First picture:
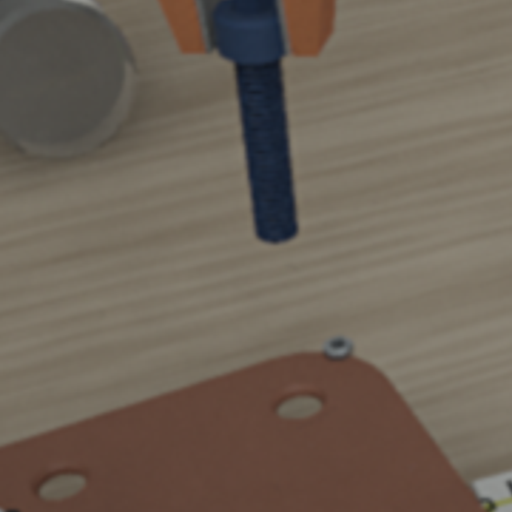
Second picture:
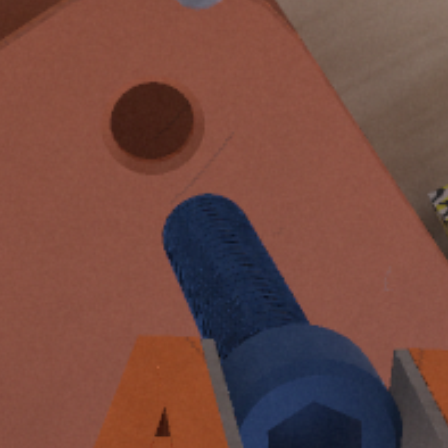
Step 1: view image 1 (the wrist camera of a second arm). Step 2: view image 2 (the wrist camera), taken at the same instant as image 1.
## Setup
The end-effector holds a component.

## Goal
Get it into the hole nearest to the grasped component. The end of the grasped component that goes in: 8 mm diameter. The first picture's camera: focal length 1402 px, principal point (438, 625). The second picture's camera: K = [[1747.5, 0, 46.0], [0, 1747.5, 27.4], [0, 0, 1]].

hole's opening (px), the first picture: (298, 400)
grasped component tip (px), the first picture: (276, 232)
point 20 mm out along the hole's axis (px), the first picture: (280, 312)
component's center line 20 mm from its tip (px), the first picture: (264, 125)
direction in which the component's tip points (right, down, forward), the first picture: [0.01, 0.68, 0.73]
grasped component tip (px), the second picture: (205, 234)
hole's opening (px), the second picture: (153, 125)
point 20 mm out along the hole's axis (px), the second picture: (168, 185)
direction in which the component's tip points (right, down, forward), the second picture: [-0.09, -0.24, 0.97]
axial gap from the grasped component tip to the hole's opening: 36.0 mm
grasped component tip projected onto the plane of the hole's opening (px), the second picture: (170, 117)
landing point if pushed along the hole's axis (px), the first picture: (308, 398)
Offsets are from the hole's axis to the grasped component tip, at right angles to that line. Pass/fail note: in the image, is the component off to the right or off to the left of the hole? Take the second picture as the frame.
Off to the right
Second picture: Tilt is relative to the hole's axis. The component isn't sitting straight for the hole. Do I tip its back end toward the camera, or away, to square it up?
Toward
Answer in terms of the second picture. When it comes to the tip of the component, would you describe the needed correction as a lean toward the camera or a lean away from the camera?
Away
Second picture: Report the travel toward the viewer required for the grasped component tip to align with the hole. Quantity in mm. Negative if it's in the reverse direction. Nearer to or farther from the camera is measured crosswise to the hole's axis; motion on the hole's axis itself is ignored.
-0.4
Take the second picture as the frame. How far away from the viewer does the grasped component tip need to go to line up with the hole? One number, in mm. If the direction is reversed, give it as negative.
0.4
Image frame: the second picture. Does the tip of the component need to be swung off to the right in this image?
Yes.
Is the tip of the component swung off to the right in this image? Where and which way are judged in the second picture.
No.
